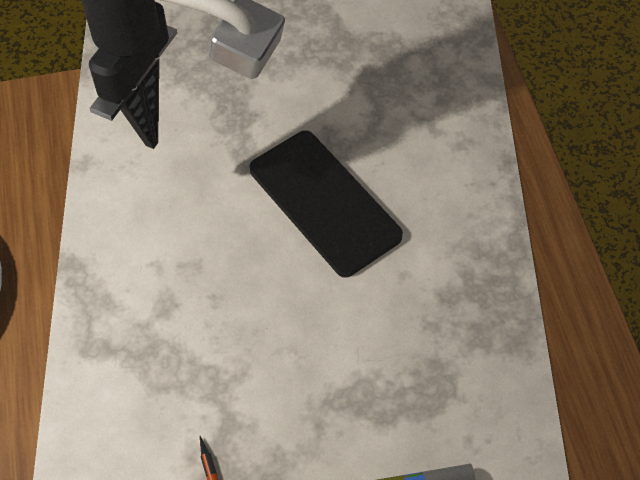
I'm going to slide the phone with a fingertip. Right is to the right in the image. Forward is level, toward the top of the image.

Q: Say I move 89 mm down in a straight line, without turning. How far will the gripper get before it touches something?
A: All the way
